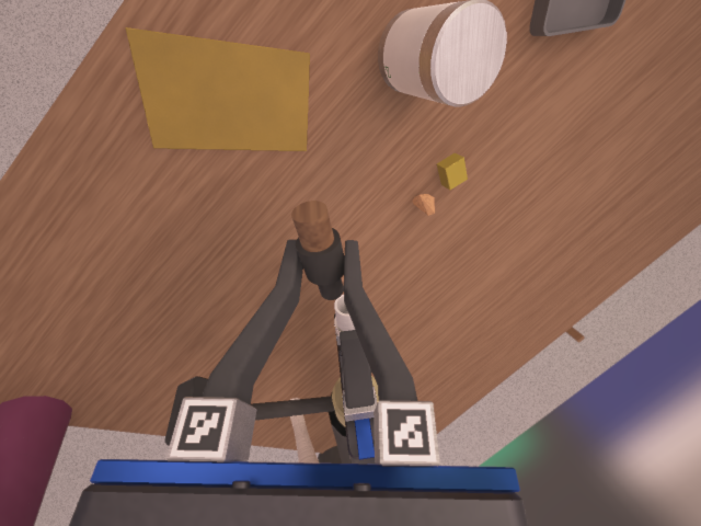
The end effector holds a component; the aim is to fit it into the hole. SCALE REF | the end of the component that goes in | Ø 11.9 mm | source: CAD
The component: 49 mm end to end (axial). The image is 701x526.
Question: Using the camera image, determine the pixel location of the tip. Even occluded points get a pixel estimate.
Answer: (332, 291)
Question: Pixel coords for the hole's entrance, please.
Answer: (348, 304)
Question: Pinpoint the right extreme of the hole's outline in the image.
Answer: (359, 303)
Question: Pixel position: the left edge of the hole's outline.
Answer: (336, 305)
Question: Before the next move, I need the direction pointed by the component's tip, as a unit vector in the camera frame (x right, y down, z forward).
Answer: [0.14, 0.70, 0.70]
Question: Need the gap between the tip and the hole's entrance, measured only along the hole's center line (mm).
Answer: 26.7 mm
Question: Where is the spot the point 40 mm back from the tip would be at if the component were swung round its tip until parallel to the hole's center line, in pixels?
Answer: (323, 230)
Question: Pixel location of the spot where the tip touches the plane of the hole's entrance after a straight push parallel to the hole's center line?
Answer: (336, 320)
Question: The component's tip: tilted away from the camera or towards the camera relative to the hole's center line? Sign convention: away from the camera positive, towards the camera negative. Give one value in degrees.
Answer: -1
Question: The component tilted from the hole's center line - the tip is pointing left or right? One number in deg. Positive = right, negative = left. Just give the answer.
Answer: 5
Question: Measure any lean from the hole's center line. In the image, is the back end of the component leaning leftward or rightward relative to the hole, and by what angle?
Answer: Leftward, 5°
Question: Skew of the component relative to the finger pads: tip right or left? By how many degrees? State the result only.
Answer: right, 8 degrees
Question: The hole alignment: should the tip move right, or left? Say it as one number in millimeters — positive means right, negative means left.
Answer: 7.7
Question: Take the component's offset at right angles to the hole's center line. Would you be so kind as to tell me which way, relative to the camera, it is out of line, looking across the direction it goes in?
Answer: Toward the camera
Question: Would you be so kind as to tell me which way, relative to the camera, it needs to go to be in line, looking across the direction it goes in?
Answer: Away from the camera
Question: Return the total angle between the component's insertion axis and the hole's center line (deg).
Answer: 6 degrees
